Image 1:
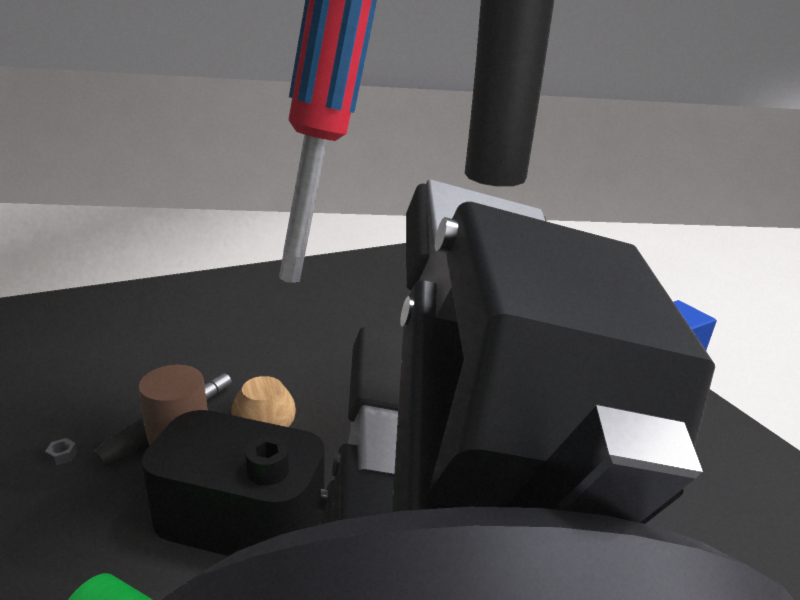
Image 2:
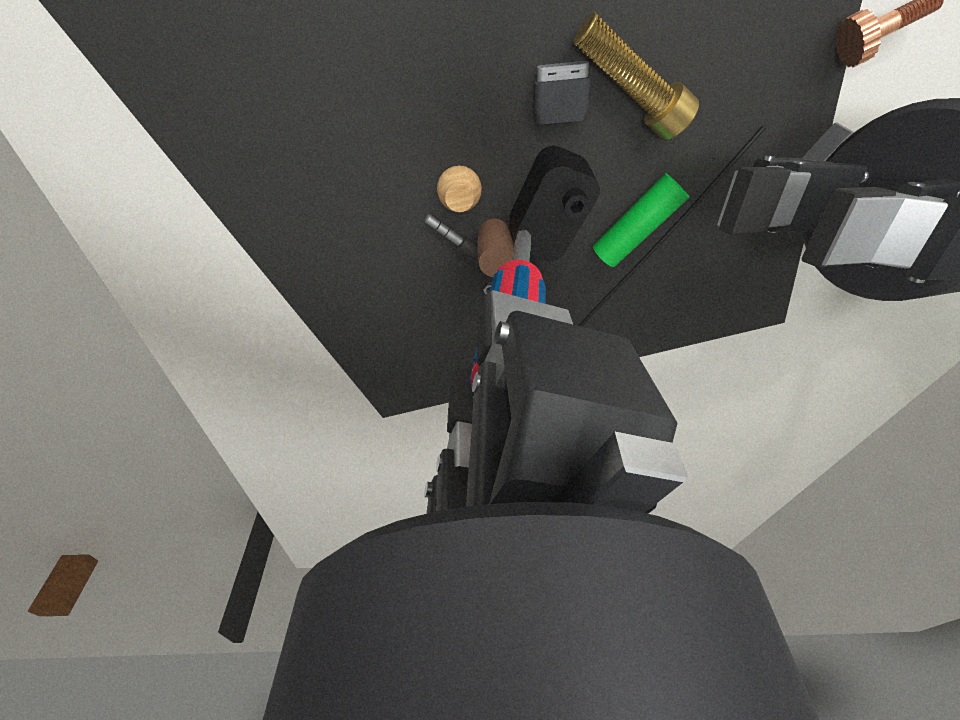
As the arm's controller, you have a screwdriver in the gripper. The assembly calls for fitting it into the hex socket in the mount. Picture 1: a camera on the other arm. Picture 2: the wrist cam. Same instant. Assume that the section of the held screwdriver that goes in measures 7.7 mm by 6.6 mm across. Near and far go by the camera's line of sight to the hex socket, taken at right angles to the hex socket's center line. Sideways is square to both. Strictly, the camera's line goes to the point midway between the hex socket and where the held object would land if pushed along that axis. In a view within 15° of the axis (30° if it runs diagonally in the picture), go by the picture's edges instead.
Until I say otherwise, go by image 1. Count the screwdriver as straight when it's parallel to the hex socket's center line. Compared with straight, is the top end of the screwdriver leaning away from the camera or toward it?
Away
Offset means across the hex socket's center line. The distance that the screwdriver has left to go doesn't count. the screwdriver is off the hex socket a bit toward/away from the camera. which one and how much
away, 36.3 mm
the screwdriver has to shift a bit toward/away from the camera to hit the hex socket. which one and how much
toward, 36.3 mm
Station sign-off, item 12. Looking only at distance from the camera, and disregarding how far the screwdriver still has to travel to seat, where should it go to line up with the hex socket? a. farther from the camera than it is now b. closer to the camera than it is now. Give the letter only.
b
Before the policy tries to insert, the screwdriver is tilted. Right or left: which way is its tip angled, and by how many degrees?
Left, 11 degrees
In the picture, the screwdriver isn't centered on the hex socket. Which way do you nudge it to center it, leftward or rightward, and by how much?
Leftward, 9.3 mm
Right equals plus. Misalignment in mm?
9.3 mm
